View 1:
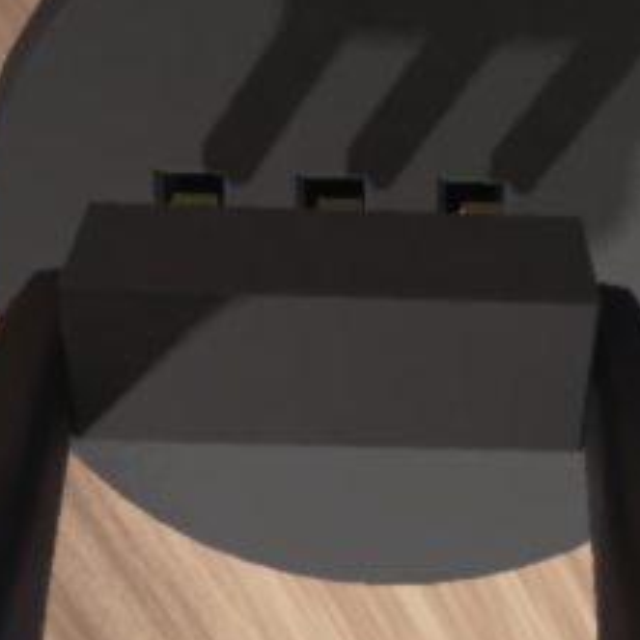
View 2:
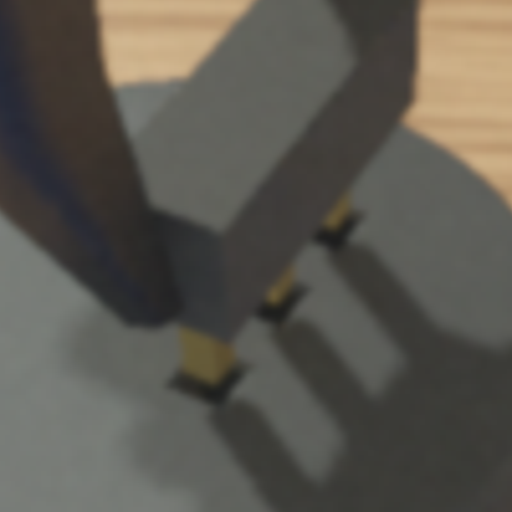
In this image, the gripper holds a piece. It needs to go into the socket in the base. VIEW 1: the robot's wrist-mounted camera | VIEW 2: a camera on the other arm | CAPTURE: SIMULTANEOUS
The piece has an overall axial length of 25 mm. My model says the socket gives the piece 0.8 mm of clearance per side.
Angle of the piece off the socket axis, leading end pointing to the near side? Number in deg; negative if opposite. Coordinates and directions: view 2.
0
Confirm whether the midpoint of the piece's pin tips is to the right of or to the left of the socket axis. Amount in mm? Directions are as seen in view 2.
0 mm
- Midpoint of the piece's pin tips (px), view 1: [339, 218]
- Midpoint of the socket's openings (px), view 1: [334, 208]
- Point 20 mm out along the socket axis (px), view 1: [326, 326]
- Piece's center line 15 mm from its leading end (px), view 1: [334, 305]
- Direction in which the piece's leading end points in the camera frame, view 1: [-0.02, -0.54, 0.84]
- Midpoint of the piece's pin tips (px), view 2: [270, 285]
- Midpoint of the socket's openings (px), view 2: [271, 298]
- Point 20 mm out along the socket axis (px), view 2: [265, 139]
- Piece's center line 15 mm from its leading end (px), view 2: [265, 167]
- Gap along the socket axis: 2 mm
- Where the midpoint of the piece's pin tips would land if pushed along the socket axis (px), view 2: [270, 302]
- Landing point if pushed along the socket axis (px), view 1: [340, 206]
